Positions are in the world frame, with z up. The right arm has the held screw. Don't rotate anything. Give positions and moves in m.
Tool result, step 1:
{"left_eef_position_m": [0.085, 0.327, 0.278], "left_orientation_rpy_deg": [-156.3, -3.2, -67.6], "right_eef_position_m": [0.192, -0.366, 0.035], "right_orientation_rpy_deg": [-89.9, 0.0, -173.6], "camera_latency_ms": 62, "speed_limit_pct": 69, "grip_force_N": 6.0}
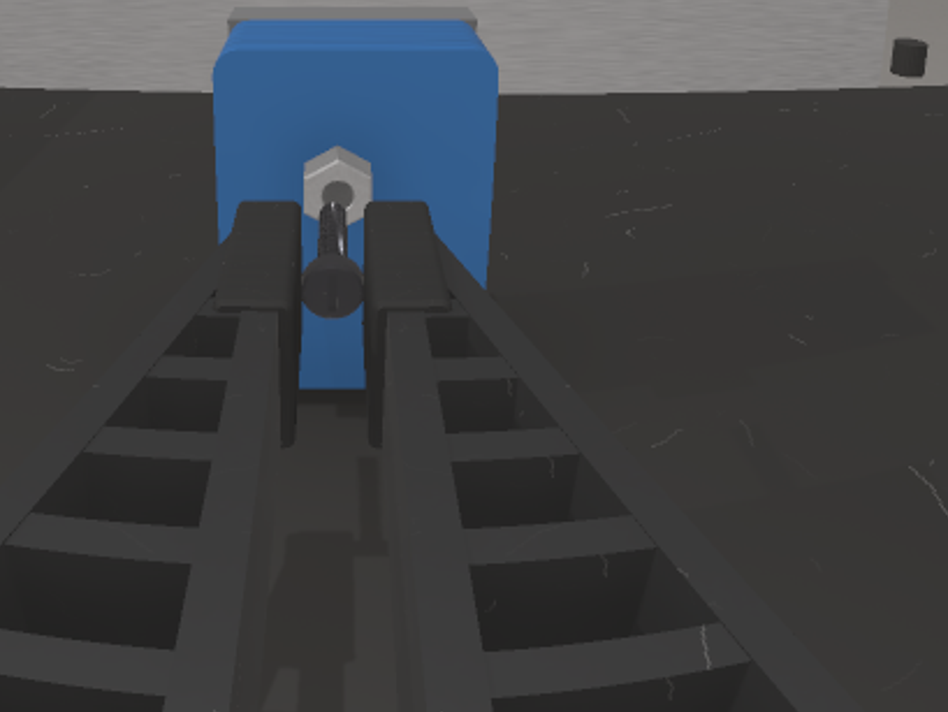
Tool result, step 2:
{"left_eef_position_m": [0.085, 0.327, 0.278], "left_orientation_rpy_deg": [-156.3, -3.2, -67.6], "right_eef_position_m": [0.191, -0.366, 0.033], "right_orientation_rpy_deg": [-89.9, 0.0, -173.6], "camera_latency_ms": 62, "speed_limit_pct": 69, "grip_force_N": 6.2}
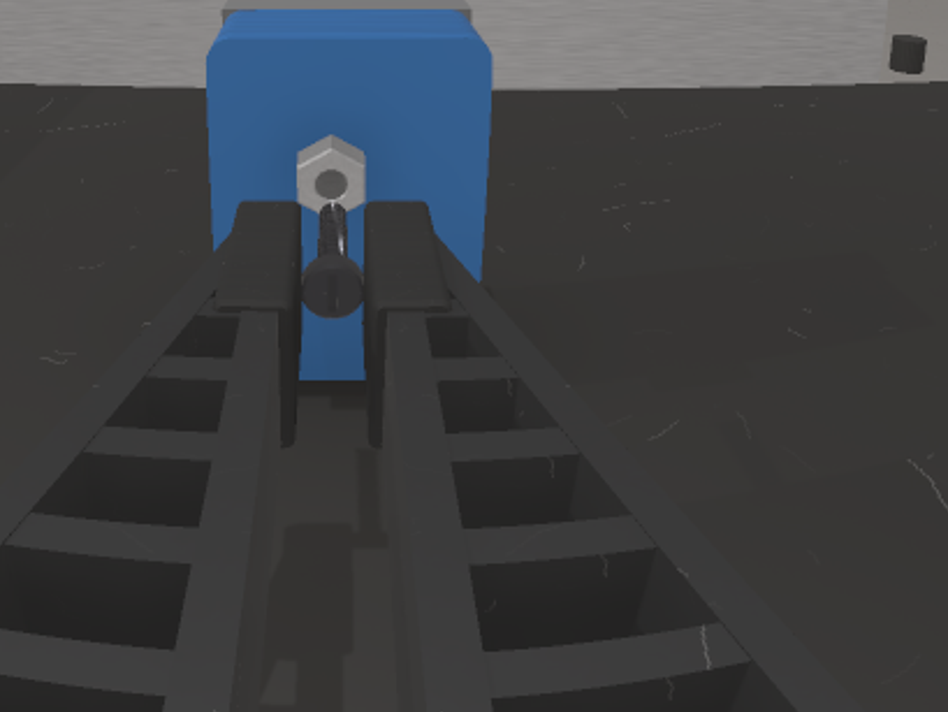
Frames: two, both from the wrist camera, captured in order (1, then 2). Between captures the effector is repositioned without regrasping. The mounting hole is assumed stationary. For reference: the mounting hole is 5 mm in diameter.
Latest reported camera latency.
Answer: 62 ms
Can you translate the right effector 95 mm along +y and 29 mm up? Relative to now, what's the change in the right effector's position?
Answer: [0.000, 0.095, 0.029]
